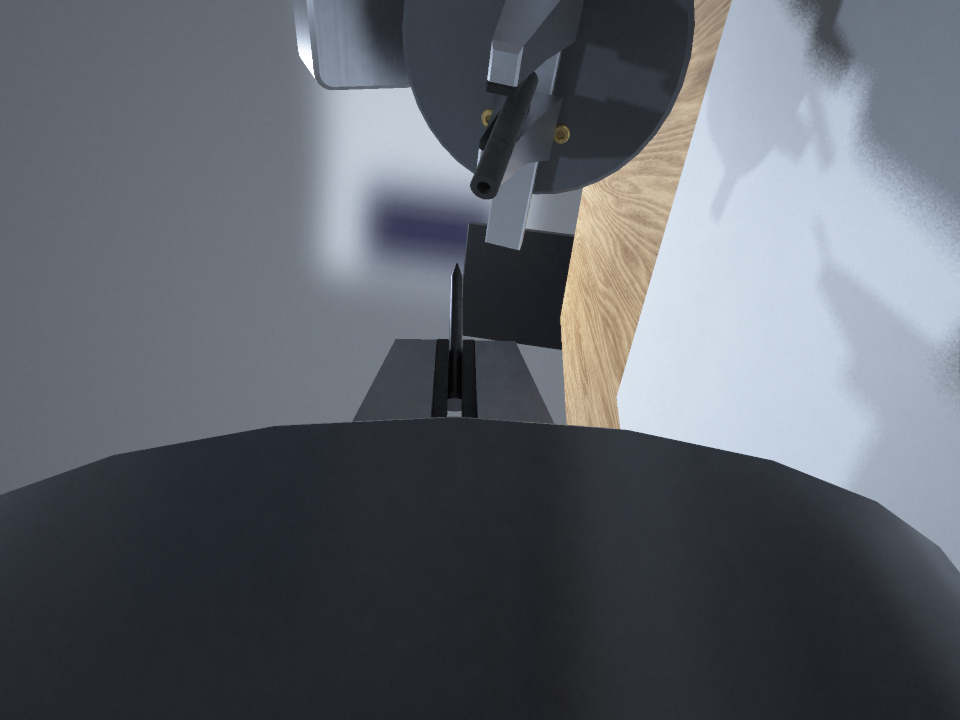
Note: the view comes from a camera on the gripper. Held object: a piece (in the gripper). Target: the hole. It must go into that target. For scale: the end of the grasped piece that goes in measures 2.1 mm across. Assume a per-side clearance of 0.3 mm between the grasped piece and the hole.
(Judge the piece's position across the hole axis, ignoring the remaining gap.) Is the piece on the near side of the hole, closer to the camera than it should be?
No
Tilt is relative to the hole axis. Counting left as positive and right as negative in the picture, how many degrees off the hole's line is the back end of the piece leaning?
-15°
